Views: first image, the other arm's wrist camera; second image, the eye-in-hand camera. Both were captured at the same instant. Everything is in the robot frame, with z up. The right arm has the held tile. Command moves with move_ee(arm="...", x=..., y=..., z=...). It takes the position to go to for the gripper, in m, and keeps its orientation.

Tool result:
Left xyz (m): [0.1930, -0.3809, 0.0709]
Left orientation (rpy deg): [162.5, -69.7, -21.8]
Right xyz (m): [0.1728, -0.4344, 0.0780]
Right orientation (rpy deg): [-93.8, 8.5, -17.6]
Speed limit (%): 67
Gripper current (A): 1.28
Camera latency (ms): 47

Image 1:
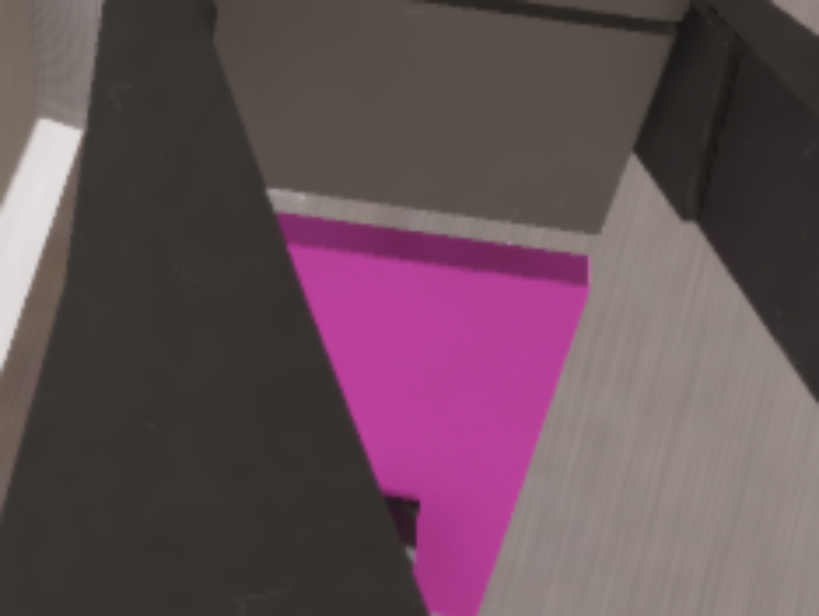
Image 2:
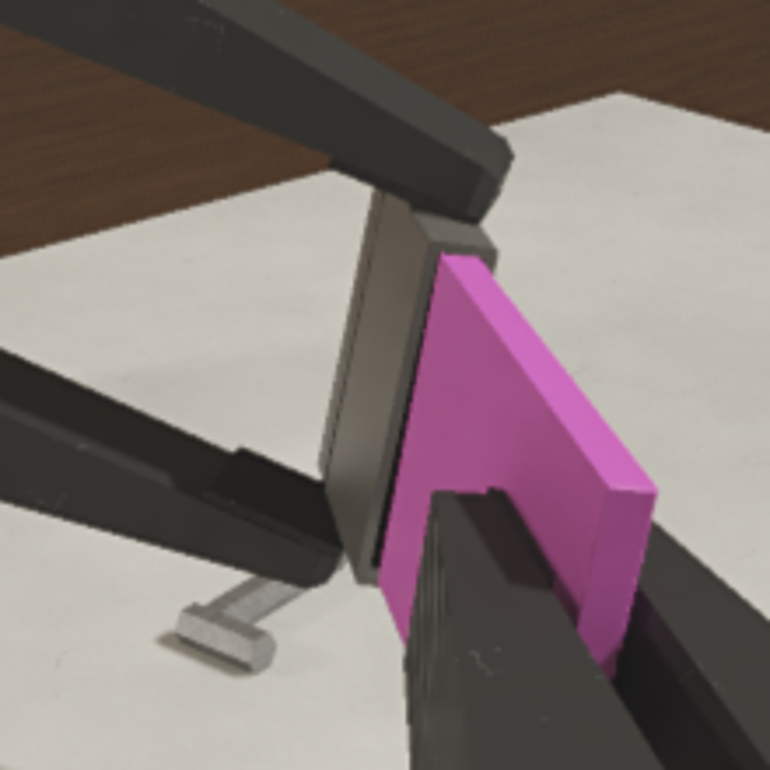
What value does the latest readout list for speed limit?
67%
